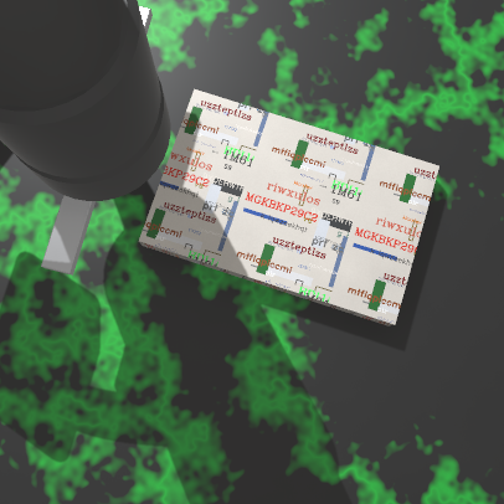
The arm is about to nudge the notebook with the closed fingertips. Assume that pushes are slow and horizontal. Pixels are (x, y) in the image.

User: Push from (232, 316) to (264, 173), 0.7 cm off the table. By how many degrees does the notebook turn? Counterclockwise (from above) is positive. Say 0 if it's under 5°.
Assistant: -20

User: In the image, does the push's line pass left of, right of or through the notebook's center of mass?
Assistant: Left of it

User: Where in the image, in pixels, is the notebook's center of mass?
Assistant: (290, 206)
